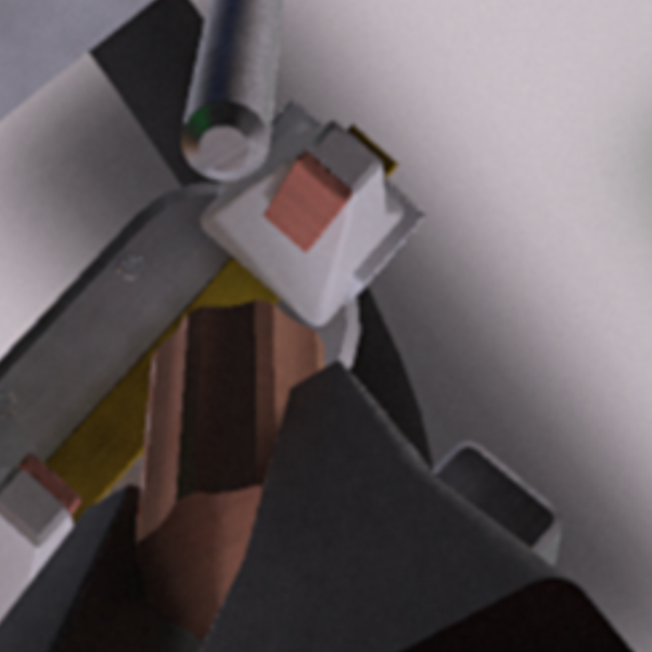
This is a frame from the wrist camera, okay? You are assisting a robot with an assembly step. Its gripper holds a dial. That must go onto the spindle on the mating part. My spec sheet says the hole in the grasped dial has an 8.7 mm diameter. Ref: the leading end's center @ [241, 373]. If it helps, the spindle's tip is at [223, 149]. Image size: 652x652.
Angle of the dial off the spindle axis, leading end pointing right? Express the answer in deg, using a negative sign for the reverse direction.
-3

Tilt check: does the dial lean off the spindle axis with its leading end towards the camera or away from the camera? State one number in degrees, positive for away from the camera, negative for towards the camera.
0

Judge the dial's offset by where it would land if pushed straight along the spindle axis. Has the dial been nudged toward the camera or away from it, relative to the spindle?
Away from it

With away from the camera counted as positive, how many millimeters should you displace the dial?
-5.2 mm
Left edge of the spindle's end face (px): [199, 146]
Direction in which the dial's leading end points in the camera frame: [0.00, -0.51, 0.86]
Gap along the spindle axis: 29.5 mm
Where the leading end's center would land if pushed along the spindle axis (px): [259, 203]
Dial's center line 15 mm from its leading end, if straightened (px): [229, 486]
